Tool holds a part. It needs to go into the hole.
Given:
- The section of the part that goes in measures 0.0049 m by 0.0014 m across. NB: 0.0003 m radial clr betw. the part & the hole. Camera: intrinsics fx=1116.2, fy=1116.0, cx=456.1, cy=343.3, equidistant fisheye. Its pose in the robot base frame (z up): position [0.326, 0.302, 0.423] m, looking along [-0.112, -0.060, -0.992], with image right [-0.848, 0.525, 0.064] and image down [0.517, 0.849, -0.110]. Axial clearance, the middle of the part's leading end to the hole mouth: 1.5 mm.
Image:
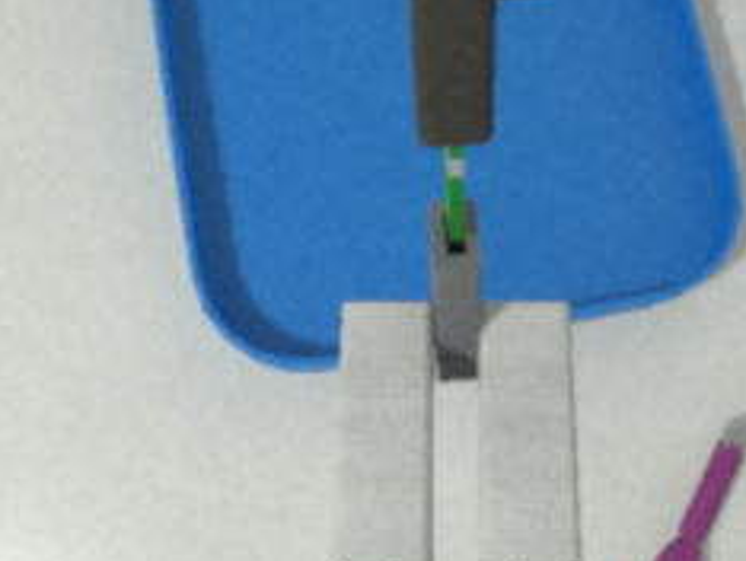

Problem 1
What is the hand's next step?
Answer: It's lined up and straight, so slide it straight in.

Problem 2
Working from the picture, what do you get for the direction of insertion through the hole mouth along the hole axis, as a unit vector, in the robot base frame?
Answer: [0.17, 0.40, -0.90]

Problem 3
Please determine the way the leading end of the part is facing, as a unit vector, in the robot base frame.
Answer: [0.17, 0.40, -0.90]

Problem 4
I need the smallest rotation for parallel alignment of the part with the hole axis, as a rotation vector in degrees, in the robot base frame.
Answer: [0, 0, 0]
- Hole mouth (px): (454, 232)
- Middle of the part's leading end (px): (454, 224)
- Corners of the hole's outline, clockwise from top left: (442, 211), (462, 210), (467, 254), (446, 255)
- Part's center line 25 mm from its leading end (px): (452, 39)
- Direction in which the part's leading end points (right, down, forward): [0.01, 0.52, 0.85]
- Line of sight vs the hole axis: 37°
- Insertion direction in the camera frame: [0.01, 0.52, 0.85]
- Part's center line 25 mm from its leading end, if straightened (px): (452, 39)
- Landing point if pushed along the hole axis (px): (454, 232)
